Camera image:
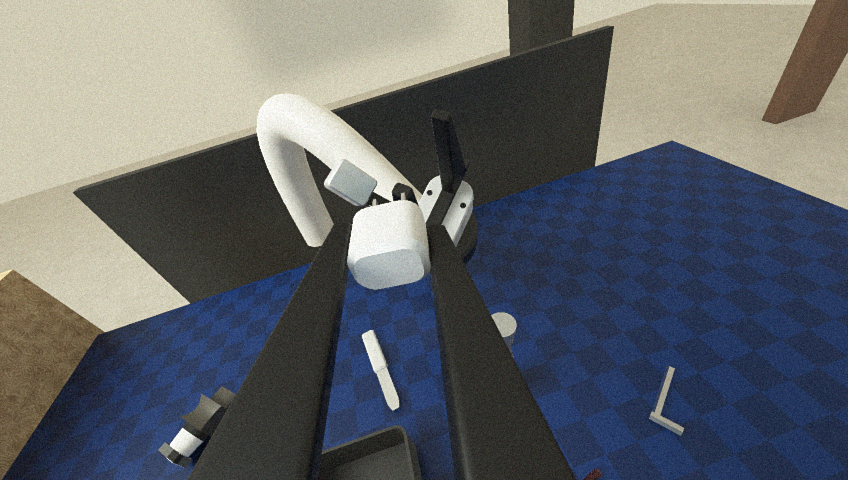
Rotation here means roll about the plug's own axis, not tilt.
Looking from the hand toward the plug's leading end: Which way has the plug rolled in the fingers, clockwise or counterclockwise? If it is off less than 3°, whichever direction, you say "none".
counterclockwise
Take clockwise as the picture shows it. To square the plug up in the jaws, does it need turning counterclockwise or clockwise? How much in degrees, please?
clockwise, 17°
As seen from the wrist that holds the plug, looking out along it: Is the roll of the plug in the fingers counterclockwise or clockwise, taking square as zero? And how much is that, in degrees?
counterclockwise, 17°
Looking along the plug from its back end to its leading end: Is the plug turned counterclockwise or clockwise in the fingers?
counterclockwise
